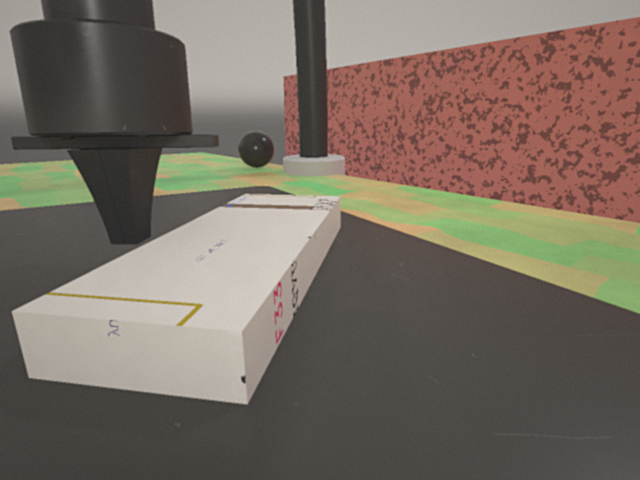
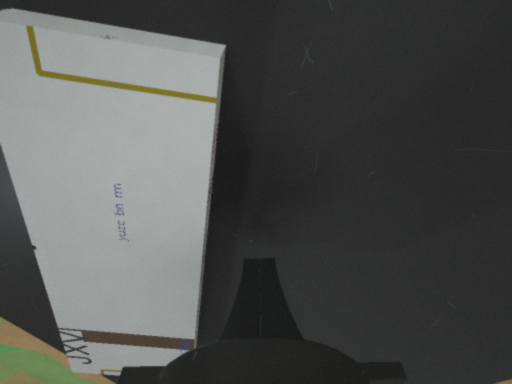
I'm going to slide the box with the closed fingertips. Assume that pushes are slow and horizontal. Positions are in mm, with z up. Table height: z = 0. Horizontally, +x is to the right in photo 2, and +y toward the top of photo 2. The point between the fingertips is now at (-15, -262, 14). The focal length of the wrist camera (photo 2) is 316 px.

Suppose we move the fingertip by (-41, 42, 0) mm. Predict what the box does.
It slides, and turns counterclockwise by about 15° (seen from above).
